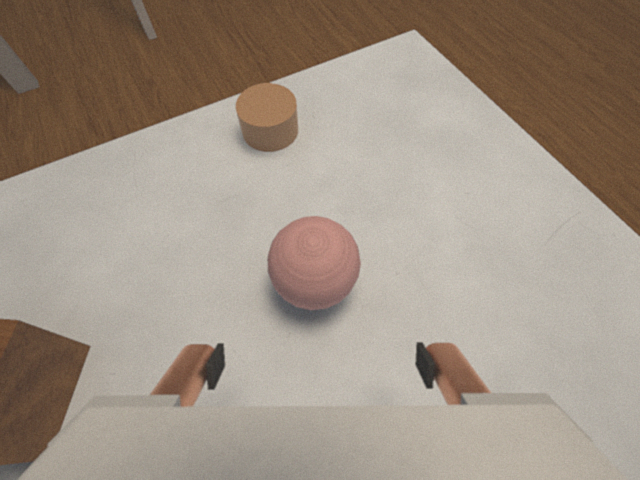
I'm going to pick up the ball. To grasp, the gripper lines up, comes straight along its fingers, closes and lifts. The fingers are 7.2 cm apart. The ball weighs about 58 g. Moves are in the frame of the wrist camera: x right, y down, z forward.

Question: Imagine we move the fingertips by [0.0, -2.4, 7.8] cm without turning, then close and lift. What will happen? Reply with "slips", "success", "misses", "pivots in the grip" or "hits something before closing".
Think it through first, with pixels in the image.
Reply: Open fingertips: [259, 272] and [381, 271]
Their height above the table: 3.3 cm
Way in: clear.
The fingers overlap it by 2.0 cm from their tips.
Width at the pads: 5.2 cm
Once gripped, the pads press on it about 15° from head-on.
Weight: about 58 g
Center of mass: [314, 262]
The pads can hold that.
Answer: success

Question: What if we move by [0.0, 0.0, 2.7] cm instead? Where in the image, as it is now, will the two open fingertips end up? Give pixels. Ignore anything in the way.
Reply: [240, 335] and [399, 334]

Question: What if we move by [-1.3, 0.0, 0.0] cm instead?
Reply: [189, 354] and [380, 353]

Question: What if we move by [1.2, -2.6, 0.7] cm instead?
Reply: [260, 283] and [441, 282]
